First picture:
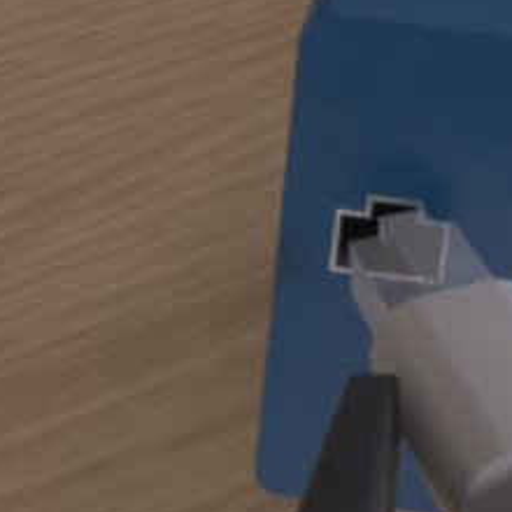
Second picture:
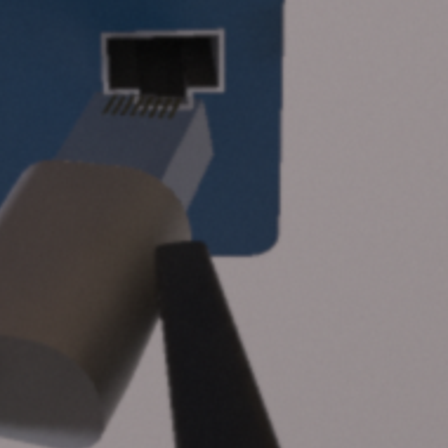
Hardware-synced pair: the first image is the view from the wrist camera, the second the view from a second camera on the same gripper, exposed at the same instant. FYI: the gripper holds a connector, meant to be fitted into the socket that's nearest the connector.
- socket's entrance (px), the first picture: (389, 246)
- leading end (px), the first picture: (401, 256)
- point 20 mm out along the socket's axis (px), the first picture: (380, 350)
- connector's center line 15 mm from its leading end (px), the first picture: (452, 337)
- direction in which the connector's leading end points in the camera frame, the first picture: [-0.32, -0.33, 0.89]
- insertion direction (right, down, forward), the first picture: [0.04, -0.31, 0.95]
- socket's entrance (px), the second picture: (162, 62)
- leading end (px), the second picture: (154, 121)
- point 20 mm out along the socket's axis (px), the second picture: (176, 183)
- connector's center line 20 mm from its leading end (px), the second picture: (86, 246)
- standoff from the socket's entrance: 6.6 mm
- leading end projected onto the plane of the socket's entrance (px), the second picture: (150, 84)
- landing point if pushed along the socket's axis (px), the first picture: (404, 226)
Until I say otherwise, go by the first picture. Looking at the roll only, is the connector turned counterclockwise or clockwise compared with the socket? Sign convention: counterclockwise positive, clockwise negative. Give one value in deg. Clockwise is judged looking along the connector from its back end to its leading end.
9.0
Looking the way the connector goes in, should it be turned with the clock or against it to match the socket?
With it
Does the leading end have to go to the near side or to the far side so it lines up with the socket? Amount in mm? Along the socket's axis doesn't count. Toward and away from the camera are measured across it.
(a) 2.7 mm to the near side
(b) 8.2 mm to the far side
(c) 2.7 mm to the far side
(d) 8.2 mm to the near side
c
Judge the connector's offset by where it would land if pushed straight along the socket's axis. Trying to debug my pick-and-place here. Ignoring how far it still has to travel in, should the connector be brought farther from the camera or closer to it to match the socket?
Farther
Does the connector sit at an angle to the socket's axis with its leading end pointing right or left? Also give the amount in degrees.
21.4 degrees left
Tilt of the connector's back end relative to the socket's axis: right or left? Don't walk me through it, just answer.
right
